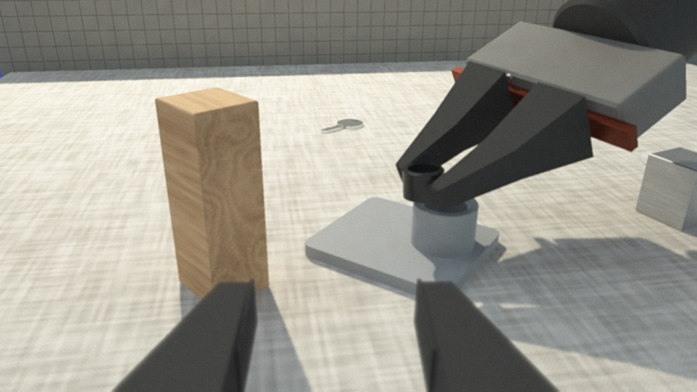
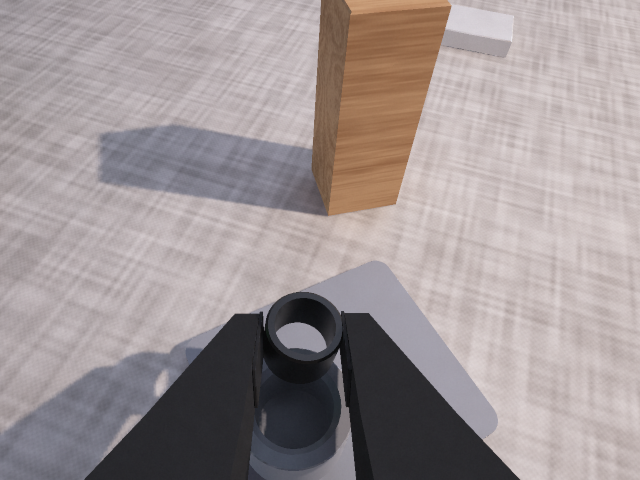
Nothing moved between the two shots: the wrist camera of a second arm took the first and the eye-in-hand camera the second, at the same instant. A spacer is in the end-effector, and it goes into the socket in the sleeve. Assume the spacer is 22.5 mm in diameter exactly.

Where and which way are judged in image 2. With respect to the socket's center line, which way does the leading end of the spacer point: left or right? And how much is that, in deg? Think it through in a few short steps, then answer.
Leading end at [298, 348]
10 mm back along its center line: [302, 333]
If it were straight, that would be at [299, 333]
The difference has a component of 3.5 px right
At about 3.45 px/mm, that's 3.5 / 3.45 = 1.0 mm
Its tail end leans asin(1.0 / 10) = 6° that way, so its leading end points left
Answer: 6° left
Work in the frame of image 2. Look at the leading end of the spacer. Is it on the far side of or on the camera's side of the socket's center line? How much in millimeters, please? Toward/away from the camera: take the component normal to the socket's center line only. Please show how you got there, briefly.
Image 2: leading end at [298, 348], socket at [294, 404]
Image 1: leading end at [423, 195], socket at [445, 201]
Let g be the gap along the axis, d the offset away from image 2's camera, and s the offset to the right in image 2
s ≈ 0.6 mm
In image 2 it looks 16.3 mm out along the axis: 0.3 g + 0.95 d - 0.01 s = 16.3
In image 1 it looks 2.3 mm out along the axis: 0.91 g - 0.26 d + 0.33 s = 2.3
Solving: g = 6.6 mm, d = 15.1 mm
Answer: 15.1 mm to the far side
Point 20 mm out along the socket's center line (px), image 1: [448, 168]
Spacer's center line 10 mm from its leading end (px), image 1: [423, 178]
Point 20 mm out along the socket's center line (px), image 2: [295, 380]
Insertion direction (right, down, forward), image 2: [-0.04, 0.60, 0.80]
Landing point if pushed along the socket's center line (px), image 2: [298, 356]
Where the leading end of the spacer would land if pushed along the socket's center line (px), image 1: [422, 206]
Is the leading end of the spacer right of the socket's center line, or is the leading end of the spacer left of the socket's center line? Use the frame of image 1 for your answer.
Left
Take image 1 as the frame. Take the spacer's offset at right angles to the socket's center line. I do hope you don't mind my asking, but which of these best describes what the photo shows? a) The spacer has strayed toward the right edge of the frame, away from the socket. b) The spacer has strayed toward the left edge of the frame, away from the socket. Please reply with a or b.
b
